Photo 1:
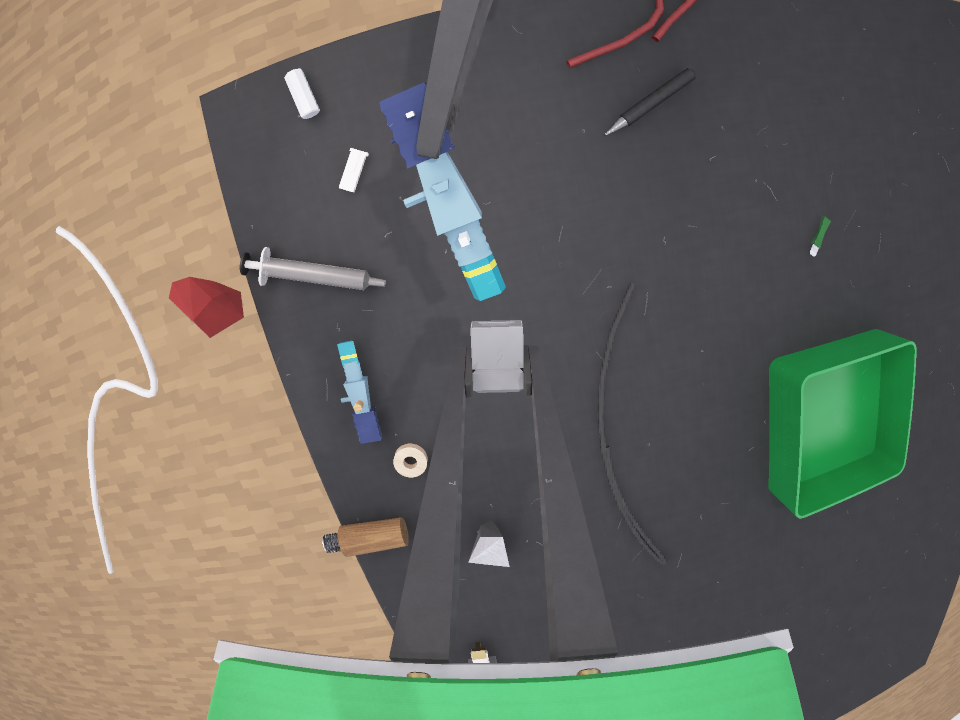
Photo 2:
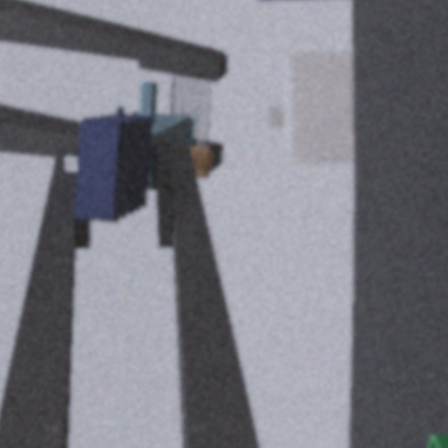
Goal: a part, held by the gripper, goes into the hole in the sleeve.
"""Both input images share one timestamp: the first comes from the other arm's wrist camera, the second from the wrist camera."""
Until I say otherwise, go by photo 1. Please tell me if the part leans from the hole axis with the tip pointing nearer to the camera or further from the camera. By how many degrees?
further, 9°
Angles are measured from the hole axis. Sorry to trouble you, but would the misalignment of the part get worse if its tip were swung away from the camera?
Yes
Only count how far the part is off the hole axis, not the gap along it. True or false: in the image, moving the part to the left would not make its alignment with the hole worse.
False
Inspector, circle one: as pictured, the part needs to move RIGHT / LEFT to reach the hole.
Right
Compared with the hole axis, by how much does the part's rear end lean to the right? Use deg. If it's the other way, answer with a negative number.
-19
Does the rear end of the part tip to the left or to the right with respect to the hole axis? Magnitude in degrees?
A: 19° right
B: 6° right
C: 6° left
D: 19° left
D
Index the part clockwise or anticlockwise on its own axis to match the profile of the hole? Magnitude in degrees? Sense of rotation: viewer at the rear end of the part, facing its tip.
0°
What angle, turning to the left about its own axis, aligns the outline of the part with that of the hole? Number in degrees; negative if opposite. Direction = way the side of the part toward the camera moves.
0
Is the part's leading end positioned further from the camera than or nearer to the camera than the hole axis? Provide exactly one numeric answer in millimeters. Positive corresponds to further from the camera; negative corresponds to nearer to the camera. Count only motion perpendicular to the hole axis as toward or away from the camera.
-0.3
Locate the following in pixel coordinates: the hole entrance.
(496, 323)
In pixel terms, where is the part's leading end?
(490, 295)
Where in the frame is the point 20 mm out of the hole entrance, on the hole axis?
(495, 267)
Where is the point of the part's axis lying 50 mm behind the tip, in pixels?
(433, 160)
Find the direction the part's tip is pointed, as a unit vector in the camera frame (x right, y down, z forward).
[0.37, 0.82, 0.44]
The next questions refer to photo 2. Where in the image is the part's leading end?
(185, 143)
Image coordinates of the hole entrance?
(188, 133)
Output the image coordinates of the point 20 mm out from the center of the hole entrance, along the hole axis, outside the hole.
(184, 169)
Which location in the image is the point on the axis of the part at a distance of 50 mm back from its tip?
(132, 159)
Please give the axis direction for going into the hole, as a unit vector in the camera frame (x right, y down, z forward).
[0.12, -0.42, 0.90]
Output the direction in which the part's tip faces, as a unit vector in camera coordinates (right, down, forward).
[0.26, -0.08, 0.96]
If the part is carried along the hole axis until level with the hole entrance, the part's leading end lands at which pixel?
(187, 125)
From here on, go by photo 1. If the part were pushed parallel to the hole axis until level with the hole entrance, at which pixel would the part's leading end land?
(491, 324)
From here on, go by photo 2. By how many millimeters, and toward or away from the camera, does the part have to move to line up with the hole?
1.8 mm away from the camera.
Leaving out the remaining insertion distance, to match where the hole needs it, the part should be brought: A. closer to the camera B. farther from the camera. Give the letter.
B
